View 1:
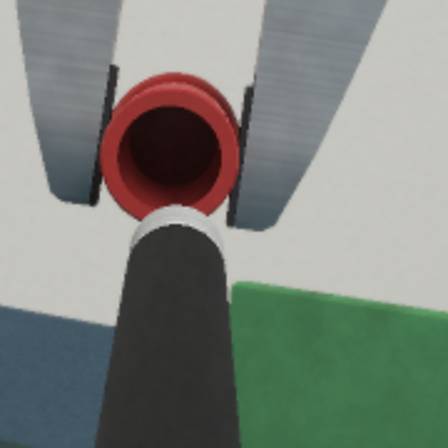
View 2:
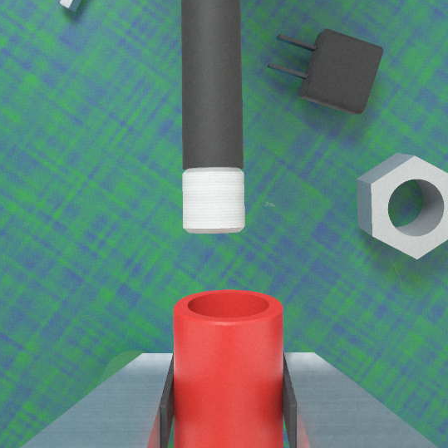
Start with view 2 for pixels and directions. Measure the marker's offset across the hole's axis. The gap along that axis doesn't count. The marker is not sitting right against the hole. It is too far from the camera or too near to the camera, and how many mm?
Too far from the camera, by 11 mm.

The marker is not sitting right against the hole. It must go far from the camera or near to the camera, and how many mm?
Near to the camera, by 11 mm.

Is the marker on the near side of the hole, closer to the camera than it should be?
No

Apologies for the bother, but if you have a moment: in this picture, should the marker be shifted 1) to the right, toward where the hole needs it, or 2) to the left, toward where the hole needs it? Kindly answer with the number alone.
1

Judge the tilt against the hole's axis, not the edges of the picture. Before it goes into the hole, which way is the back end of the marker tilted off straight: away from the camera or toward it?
The back end is tilted 6° away from the camera.
